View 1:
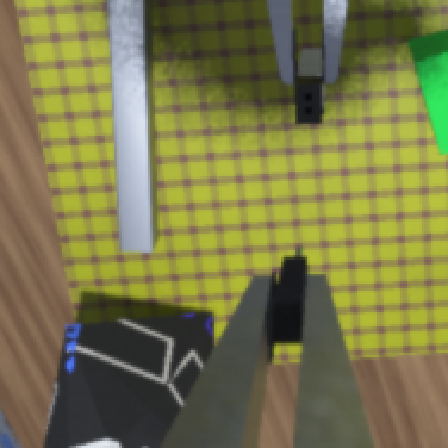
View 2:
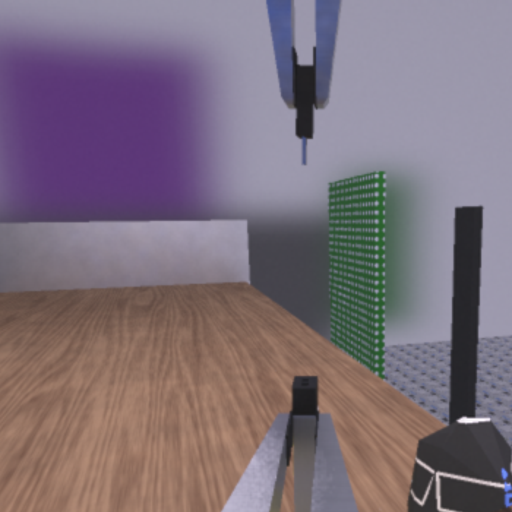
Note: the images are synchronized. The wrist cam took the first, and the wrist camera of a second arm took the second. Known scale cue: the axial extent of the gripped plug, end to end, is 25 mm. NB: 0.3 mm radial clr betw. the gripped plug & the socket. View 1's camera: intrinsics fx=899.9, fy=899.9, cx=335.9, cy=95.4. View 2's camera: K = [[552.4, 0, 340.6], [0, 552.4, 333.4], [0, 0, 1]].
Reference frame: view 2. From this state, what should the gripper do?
Tilt the gripped plug's back end 2° left, pivoting on its tip. Shift the gripped plug 0.8 mm left and 13.9 mm to the near side. Then guide it straight in.
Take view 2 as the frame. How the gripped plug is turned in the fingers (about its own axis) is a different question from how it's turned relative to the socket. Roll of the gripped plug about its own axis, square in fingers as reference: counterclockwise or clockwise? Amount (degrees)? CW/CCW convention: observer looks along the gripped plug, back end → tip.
Can't tell exactly from this view: somewhere between 7° clockwise and 26° counterclockwise. A closer look or another angle would help.
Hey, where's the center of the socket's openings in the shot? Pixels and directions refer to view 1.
[308, 104]
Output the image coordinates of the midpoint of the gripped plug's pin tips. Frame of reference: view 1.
[299, 257]
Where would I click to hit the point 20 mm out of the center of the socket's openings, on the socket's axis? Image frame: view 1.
[305, 127]
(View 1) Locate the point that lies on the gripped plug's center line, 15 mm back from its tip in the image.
[292, 294]
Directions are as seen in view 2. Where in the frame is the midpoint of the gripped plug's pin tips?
[304, 164]
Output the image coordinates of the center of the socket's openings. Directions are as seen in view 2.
[305, 382]
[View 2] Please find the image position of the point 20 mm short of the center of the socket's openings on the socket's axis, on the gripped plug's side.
[303, 314]
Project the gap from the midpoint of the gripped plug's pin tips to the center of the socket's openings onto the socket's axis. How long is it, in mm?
60.9 mm
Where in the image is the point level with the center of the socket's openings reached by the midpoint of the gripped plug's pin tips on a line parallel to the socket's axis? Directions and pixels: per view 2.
[307, 366]
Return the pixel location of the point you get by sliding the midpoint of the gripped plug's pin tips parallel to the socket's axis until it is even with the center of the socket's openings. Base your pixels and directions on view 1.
[310, 155]
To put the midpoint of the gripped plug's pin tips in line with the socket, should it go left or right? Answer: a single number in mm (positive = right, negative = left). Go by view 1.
-2.1
